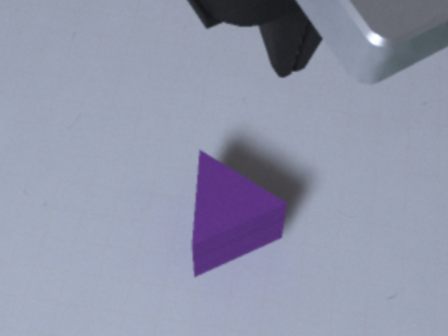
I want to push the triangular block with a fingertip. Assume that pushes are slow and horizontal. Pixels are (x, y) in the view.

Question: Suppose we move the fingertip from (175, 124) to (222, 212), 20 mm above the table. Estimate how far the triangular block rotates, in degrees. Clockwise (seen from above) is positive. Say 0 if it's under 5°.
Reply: 0
